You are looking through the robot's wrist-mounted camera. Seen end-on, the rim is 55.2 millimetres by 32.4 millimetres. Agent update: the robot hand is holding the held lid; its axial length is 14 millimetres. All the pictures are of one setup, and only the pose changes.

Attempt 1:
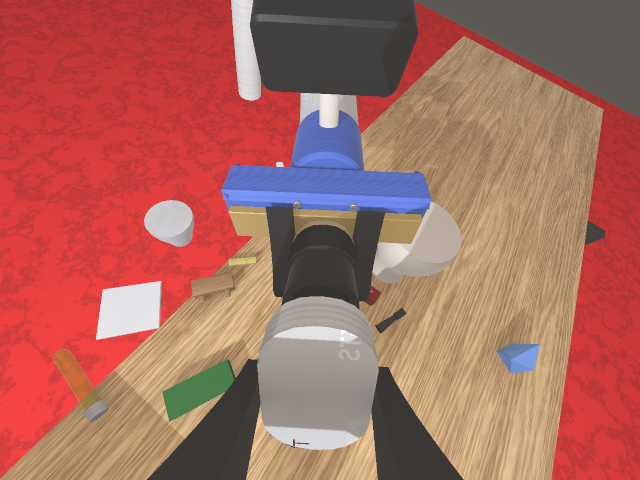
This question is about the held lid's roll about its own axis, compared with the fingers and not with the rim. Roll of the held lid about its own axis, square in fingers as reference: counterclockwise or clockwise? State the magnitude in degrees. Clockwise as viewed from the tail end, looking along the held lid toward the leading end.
0°
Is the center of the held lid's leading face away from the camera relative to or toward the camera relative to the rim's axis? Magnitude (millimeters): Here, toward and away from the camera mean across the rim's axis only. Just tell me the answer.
0 mm

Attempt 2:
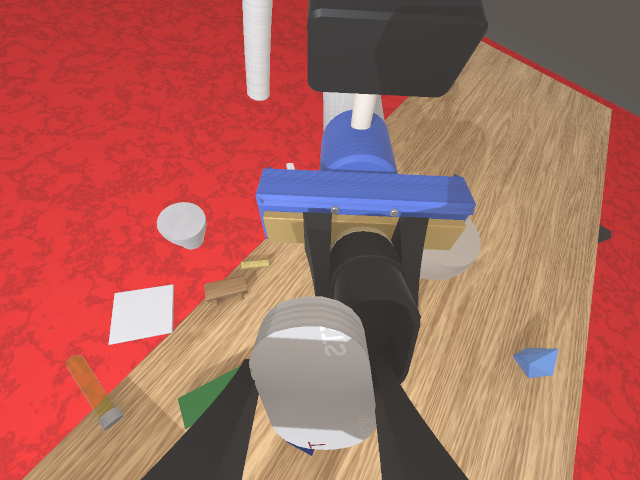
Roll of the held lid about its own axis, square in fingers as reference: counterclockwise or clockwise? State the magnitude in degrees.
12° counterclockwise
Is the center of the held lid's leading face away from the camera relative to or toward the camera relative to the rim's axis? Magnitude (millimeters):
3 mm toward

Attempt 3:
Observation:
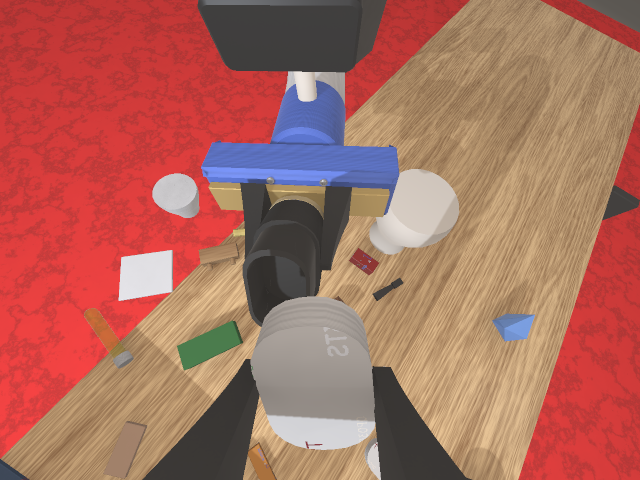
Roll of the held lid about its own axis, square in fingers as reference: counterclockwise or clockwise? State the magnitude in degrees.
10° counterclockwise

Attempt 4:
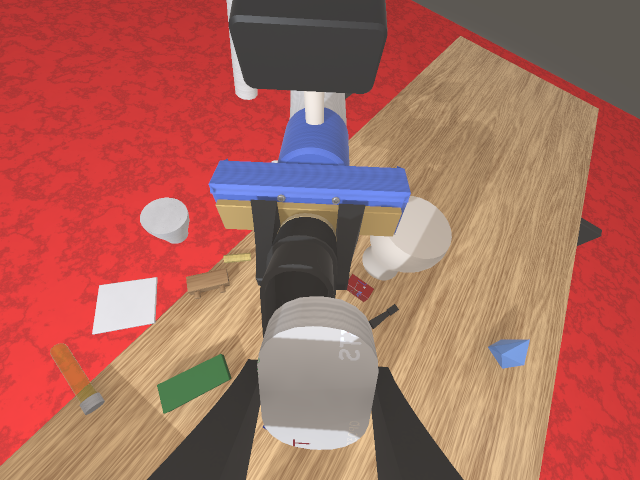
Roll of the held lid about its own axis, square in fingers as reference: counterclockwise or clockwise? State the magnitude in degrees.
0°
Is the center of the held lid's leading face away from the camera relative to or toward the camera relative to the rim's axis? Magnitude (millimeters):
1 mm away

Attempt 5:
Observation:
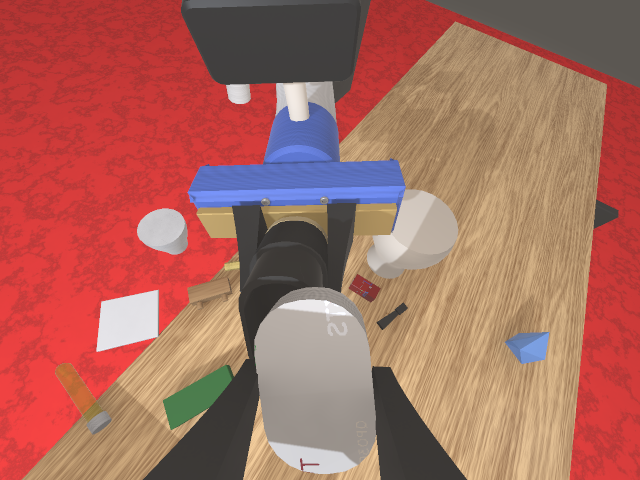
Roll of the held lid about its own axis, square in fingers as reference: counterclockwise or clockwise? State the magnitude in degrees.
9° counterclockwise
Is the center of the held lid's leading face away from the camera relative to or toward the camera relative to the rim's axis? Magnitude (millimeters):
3 mm away

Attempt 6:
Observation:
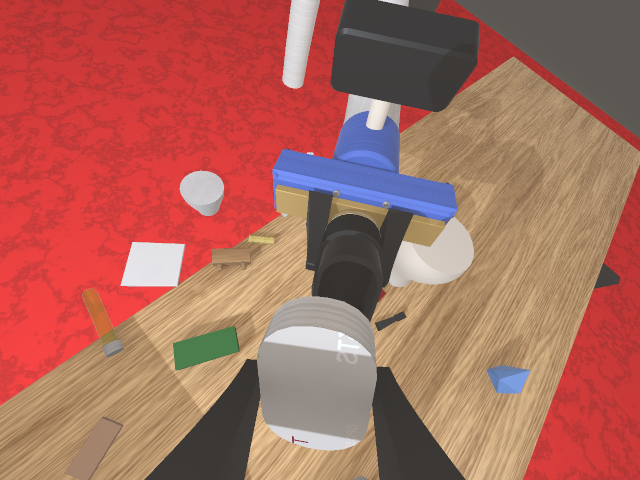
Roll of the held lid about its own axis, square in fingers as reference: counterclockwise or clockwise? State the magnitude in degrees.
0°
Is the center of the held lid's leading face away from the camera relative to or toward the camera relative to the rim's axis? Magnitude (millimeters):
1 mm toward

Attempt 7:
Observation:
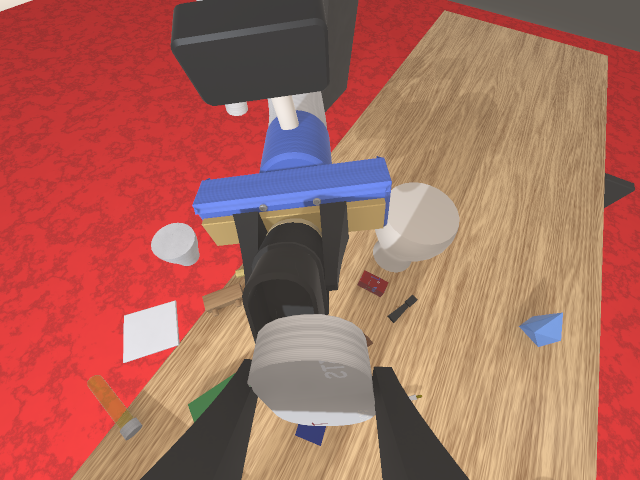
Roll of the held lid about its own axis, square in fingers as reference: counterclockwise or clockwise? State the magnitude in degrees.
13° counterclockwise
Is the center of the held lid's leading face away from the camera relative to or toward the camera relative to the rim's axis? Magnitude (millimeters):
4 mm toward

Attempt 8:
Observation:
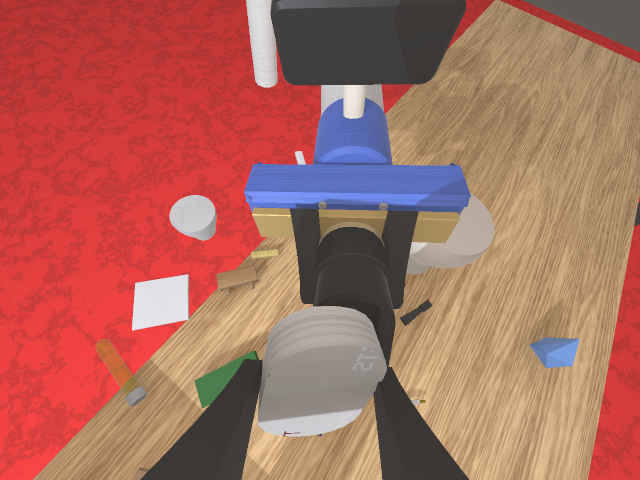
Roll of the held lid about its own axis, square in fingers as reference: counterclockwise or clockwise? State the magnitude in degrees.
11° clockwise
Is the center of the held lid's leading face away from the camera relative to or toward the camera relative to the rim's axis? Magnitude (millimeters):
2 mm toward
